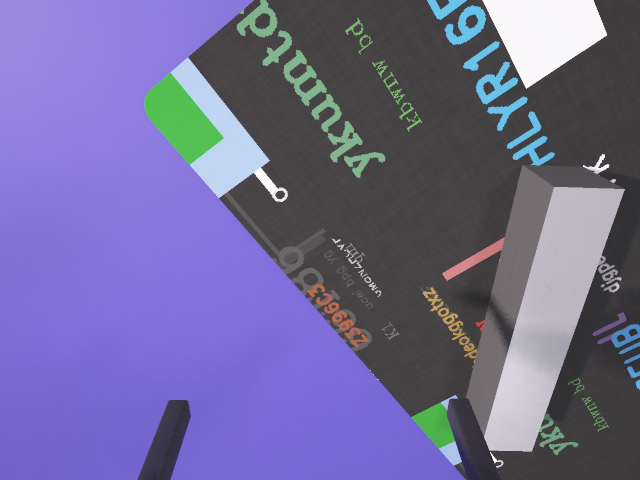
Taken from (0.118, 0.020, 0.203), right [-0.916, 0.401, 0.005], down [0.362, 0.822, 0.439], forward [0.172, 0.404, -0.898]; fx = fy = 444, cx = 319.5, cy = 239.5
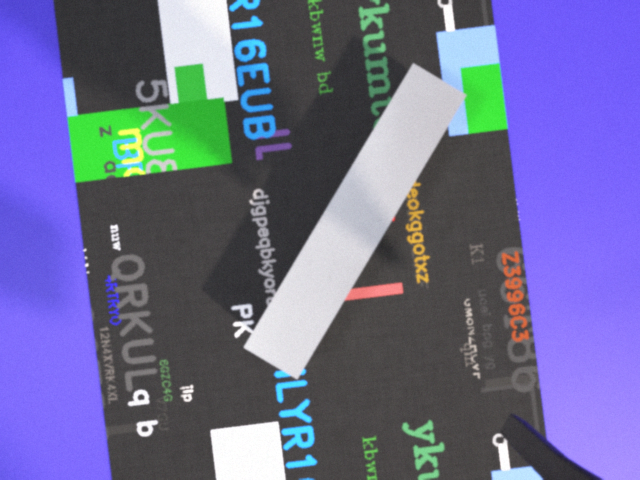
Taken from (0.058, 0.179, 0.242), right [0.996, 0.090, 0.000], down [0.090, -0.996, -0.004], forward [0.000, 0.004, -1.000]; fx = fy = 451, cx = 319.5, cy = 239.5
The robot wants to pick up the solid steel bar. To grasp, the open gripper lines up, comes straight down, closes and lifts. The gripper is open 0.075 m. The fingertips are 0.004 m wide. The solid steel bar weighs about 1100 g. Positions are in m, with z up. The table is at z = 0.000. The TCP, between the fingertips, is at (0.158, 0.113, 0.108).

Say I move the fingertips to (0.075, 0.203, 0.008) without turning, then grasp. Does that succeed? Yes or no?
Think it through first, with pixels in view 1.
Open fingertips: (455, 332) and (593, 331)
Their height above the table: 0.008 m
Way in: clear.
The fingers overlap it by 0.023 m from their tips.
Width at the pads: 0.028 m
Once gripped, the pads press on it head-on.
Weight: about 1100 g
Center of mass: (527, 320), 0.013 m horizontally from the middle of where it's gripped
The pads can hold that.
Answer: Yes

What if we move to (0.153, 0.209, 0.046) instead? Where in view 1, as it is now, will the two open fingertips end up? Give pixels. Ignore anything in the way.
(330, 438) and (479, 437)

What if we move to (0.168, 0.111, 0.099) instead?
(167, 393) and (408, 391)

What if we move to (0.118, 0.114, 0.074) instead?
(316, 301) and (533, 300)

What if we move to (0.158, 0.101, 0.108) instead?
(166, 380) and (433, 378)
